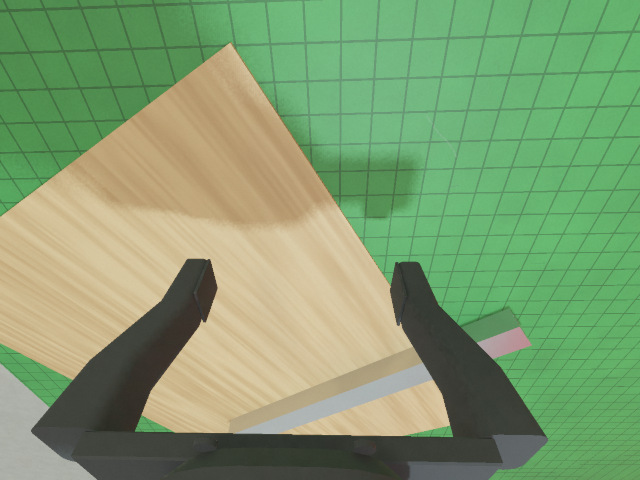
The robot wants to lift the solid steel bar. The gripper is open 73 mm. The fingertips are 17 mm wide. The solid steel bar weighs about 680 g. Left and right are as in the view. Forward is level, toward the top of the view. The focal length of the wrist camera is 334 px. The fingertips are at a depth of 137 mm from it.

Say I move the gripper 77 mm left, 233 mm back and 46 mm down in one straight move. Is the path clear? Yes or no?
No

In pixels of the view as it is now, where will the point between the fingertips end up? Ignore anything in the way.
(232, 416)
